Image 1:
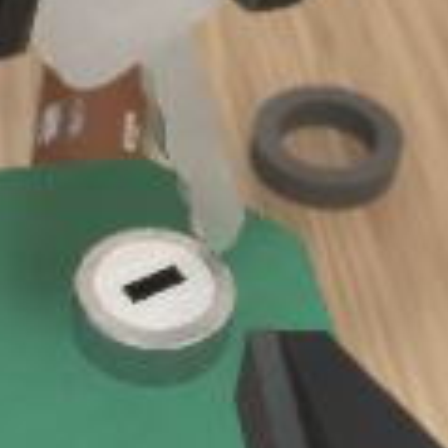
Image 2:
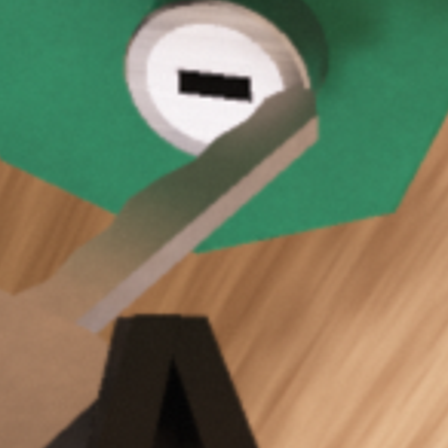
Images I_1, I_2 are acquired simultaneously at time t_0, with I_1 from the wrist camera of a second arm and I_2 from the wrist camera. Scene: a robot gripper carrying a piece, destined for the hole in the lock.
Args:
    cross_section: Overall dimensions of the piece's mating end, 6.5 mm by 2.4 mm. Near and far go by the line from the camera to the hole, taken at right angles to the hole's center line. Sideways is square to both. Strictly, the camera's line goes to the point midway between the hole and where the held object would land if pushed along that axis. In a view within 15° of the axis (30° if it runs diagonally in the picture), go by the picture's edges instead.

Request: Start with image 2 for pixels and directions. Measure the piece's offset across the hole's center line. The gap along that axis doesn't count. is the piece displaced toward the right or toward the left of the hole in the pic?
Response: toward the right
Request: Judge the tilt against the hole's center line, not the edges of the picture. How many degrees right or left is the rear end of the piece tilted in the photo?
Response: 17.4° left.
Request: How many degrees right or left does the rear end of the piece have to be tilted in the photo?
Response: 17.4° right.
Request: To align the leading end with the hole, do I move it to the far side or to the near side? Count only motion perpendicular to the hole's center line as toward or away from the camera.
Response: far side
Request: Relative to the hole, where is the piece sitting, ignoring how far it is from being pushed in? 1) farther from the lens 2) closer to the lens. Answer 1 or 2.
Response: 2
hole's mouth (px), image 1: (153, 284)
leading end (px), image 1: (218, 242)
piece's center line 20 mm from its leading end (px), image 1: (181, 127)
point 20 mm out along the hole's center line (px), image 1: (168, 143)
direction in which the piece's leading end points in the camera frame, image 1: [0.33, 0.54, 0.77]
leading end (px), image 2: (305, 99)
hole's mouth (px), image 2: (215, 85)
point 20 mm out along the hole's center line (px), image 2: (133, 227)
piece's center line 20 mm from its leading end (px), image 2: (157, 222)
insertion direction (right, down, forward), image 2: [0.21, -0.41, 0.89]
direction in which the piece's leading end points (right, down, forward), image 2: [0.51, -0.34, 0.79]
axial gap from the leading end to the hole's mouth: 1.4 mm
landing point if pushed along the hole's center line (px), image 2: (309, 90)
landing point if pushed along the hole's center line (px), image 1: (217, 251)
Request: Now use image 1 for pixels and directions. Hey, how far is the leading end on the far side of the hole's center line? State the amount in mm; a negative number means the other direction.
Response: 5.9
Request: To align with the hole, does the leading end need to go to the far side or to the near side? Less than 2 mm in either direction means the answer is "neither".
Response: near side
